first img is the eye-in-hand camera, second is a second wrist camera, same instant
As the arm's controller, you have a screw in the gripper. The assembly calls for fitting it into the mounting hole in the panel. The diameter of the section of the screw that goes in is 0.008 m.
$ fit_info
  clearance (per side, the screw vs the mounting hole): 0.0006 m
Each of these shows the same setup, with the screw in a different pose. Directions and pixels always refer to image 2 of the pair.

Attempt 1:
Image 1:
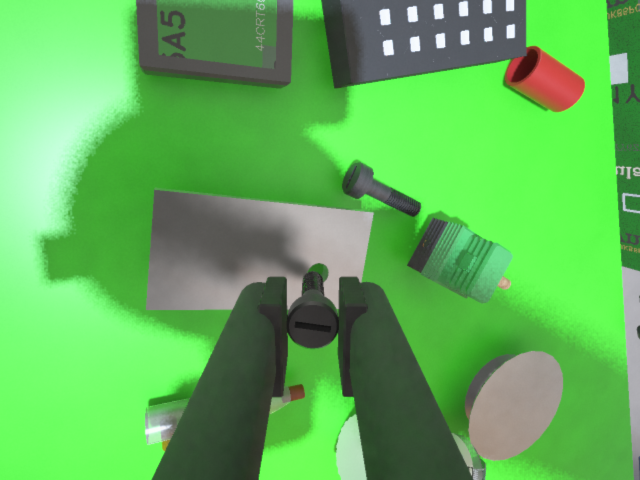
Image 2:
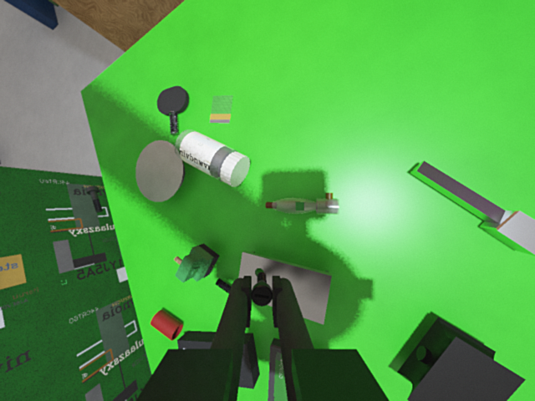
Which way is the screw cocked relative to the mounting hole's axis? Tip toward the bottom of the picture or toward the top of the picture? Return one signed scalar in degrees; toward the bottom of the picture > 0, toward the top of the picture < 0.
-0.3

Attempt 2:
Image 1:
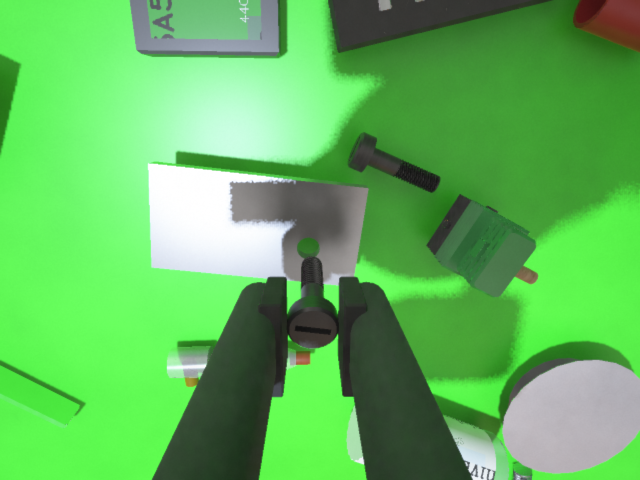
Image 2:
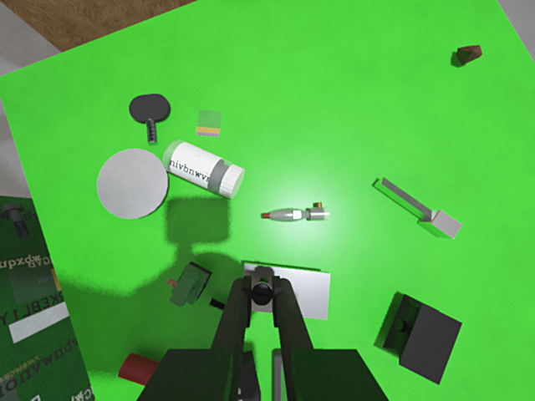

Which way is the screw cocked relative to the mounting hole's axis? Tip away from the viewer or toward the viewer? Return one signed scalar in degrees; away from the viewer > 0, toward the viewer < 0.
+6.1

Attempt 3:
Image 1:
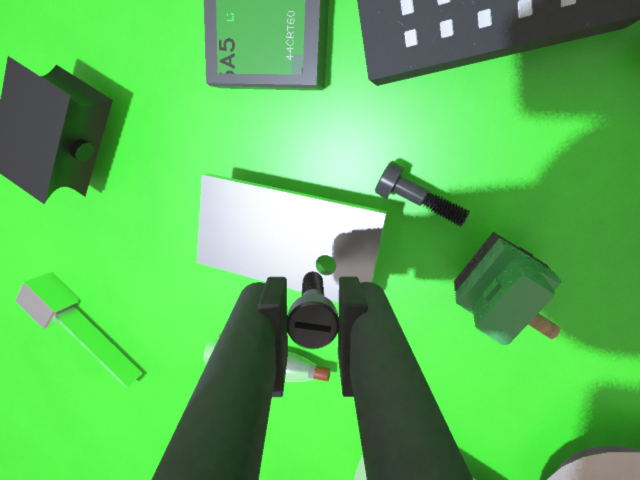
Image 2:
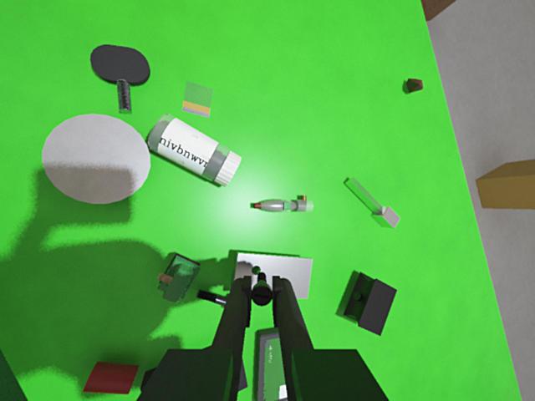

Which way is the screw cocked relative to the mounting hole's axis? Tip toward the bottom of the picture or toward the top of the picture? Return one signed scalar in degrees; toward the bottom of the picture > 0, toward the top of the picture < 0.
-0.9
